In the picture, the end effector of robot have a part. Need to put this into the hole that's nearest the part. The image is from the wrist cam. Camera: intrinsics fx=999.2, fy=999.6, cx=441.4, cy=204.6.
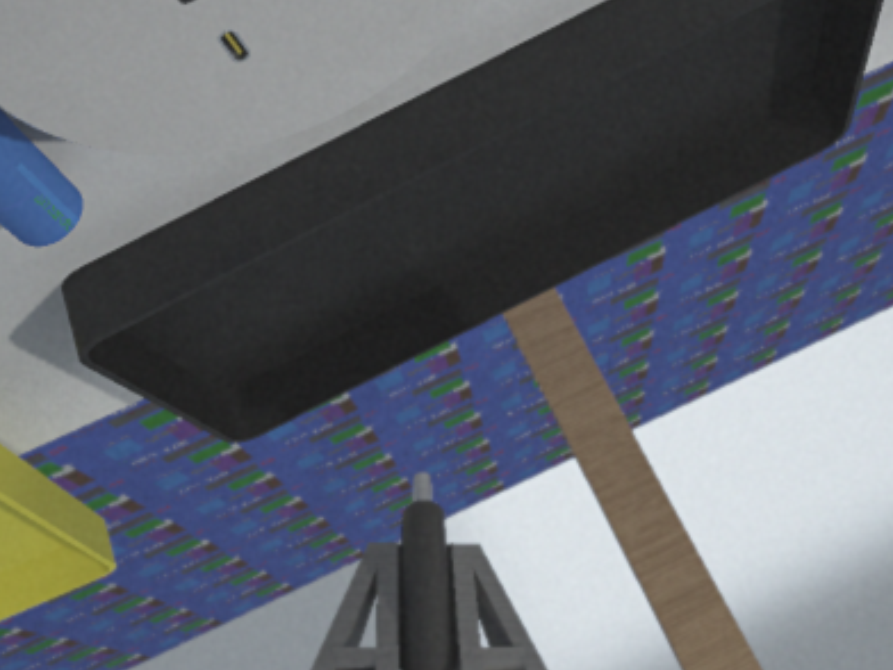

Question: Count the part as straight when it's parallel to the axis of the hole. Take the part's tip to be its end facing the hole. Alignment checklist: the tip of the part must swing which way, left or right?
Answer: left
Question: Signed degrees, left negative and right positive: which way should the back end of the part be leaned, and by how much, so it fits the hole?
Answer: +16°
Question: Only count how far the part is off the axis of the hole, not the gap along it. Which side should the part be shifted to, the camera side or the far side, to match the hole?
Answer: The camera side, 2.3 mm.
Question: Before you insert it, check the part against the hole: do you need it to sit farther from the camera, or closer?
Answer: Closer
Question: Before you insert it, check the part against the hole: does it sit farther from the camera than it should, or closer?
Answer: Farther
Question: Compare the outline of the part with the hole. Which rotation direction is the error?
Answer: Clockwise
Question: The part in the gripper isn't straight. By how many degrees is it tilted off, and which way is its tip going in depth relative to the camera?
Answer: 30°, tip away from the camera
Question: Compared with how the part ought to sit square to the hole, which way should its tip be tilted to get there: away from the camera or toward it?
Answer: Toward it
